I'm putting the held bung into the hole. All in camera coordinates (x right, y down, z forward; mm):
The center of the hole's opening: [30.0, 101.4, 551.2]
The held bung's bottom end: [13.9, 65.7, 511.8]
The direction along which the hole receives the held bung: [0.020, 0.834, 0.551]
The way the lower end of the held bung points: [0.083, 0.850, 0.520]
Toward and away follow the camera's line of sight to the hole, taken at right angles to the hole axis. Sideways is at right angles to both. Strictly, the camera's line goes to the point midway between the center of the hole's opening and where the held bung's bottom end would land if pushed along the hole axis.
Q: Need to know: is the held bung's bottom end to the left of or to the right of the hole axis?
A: Left
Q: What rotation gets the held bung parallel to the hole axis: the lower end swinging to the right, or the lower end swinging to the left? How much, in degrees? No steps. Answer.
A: Left, 4°
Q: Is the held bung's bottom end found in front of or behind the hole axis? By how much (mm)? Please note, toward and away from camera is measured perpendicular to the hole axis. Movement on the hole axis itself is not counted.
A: In front, 13.7 mm
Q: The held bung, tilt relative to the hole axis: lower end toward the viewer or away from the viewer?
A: Toward
